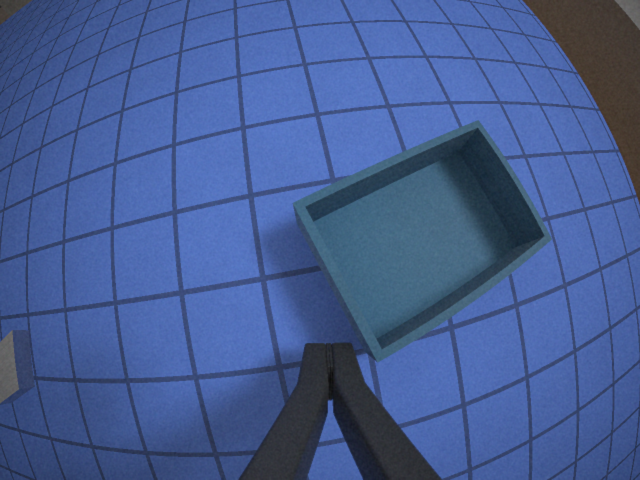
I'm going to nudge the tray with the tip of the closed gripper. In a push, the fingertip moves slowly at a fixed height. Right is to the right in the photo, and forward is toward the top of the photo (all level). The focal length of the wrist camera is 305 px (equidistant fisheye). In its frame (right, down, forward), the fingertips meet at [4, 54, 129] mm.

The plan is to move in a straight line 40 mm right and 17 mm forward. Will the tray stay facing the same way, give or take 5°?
No.

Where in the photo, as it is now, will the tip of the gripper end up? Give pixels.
[414, 321]

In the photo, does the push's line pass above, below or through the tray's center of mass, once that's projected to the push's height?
Below it
